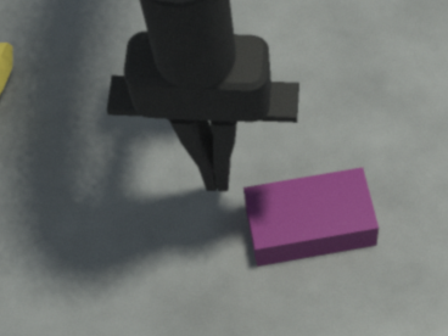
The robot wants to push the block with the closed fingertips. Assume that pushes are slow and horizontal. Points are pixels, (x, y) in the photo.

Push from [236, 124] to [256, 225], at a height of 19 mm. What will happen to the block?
It slides, and turns counterclockwise by about 40° (seen from above).
